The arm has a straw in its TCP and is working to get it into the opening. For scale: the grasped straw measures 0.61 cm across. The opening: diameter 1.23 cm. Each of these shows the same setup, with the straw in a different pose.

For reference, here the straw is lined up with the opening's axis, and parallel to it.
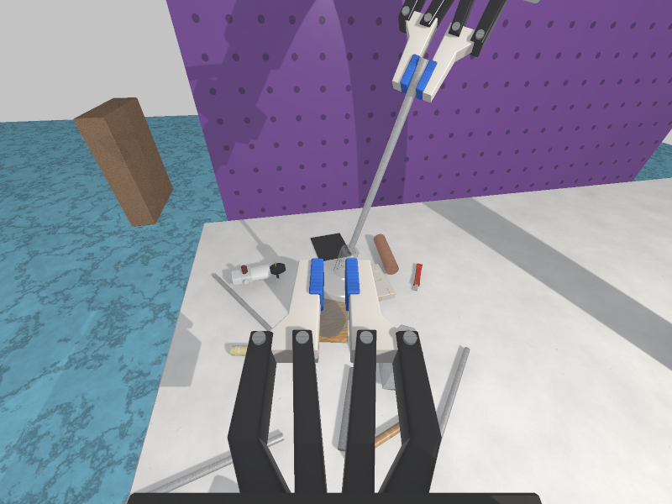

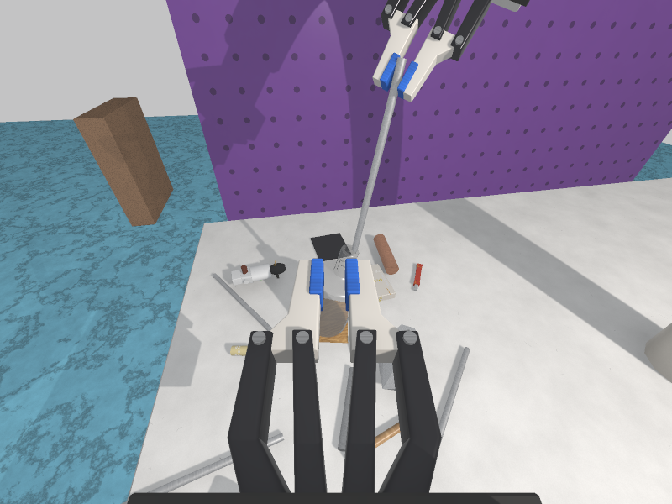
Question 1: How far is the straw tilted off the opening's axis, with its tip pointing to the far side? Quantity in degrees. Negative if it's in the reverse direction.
-2
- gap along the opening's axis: 1.8 mm

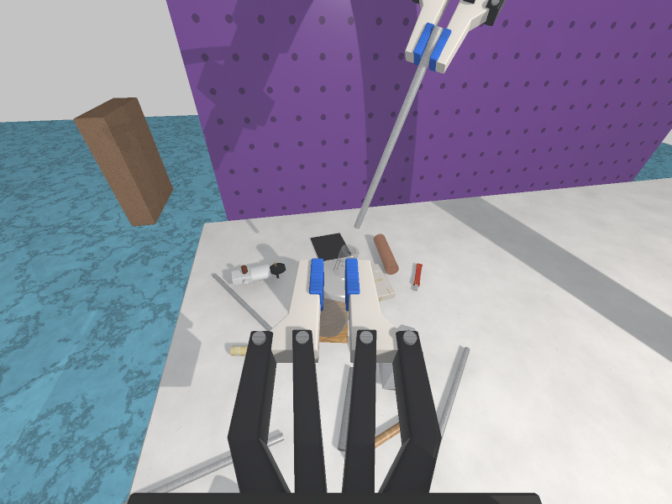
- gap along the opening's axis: 21.2 mm

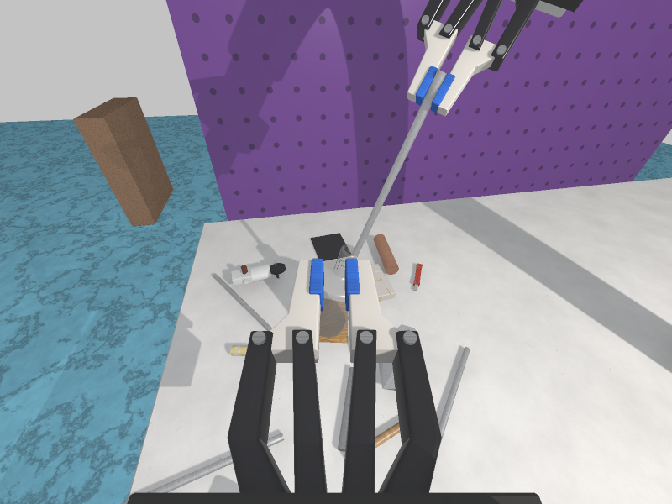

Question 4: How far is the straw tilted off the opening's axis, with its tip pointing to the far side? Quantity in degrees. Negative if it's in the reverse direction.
1
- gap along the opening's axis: 1.6 mm

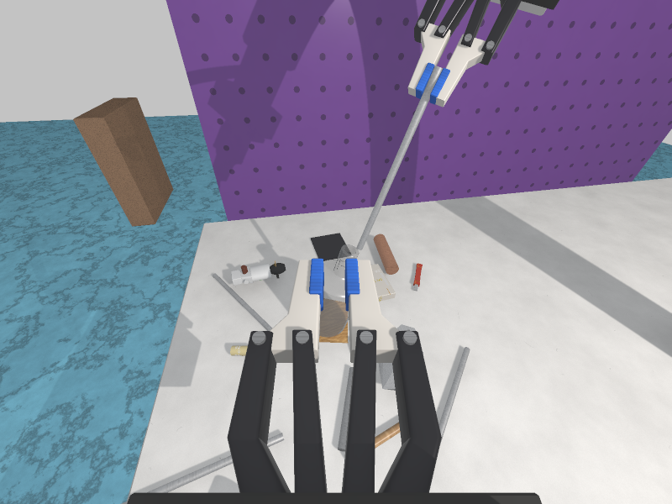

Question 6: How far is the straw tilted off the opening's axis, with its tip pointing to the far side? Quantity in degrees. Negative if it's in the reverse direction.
-6
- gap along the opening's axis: 2.9 mm

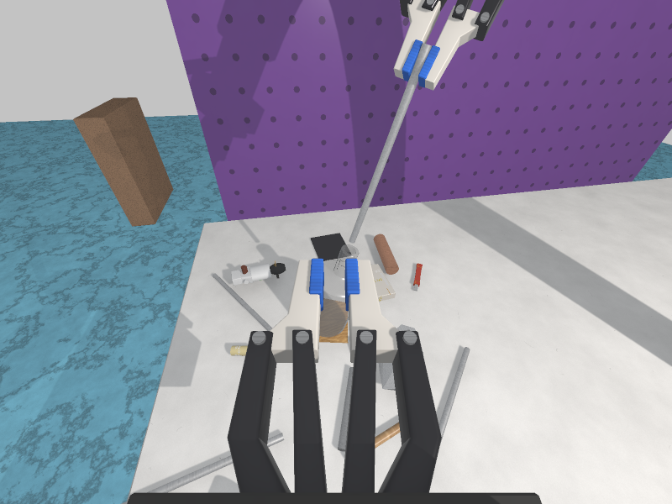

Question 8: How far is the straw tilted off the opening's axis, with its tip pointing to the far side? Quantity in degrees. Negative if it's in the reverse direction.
0
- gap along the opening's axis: 11.3 mm

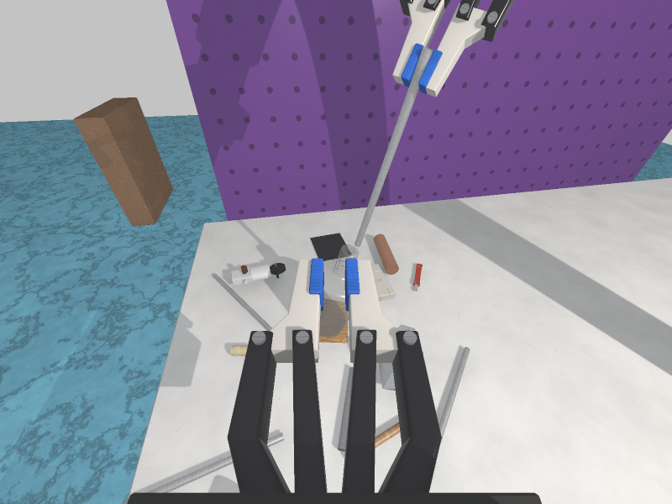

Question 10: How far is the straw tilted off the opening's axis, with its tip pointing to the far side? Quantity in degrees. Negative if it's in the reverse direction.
7
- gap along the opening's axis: 10.6 mm

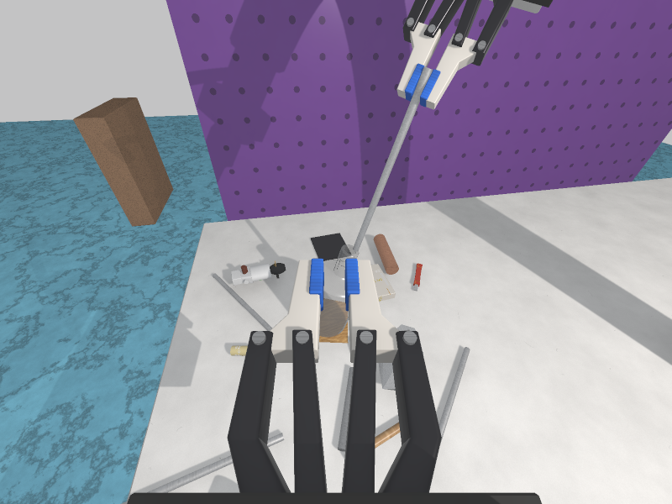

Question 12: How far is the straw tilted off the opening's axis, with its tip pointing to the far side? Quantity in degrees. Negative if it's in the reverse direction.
-1
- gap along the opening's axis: 0.2 mm
